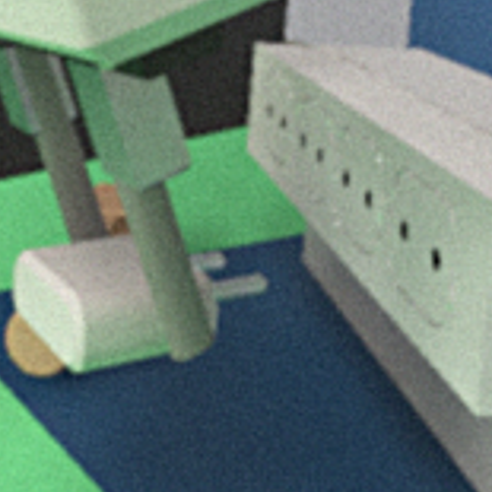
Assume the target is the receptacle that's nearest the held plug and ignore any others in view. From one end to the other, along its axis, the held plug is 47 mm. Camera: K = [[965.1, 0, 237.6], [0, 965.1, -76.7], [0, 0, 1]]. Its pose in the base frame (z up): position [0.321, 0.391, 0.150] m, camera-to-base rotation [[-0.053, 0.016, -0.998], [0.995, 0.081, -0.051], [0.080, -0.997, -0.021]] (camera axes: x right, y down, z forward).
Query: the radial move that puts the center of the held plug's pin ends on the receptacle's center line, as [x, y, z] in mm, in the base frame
[-3.2, -0.9, 5.2]

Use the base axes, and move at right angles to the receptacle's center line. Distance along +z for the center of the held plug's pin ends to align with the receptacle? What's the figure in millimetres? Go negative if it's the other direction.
5

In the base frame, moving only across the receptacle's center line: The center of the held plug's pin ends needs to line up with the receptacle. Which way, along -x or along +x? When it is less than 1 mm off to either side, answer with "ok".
-x

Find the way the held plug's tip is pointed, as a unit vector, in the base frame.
[-0.54, 0.84, 0.04]

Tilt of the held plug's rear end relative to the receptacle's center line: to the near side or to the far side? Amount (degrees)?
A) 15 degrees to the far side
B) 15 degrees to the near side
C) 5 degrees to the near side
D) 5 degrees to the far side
B

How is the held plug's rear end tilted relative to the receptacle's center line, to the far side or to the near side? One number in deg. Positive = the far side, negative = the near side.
-15

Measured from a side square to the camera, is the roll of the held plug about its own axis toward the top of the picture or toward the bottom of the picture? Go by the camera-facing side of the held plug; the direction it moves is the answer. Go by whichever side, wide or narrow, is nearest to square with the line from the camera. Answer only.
Down

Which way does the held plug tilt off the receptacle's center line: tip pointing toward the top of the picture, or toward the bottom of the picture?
Up

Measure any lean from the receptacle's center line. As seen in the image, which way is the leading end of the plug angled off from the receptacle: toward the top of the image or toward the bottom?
top
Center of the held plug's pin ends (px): (241, 272)
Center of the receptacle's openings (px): (419, 244)
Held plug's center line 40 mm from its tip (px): (74, 302)
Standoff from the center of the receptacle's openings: 45 mm
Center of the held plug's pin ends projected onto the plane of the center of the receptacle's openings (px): (423, 270)
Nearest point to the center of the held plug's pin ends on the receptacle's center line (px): (239, 244)
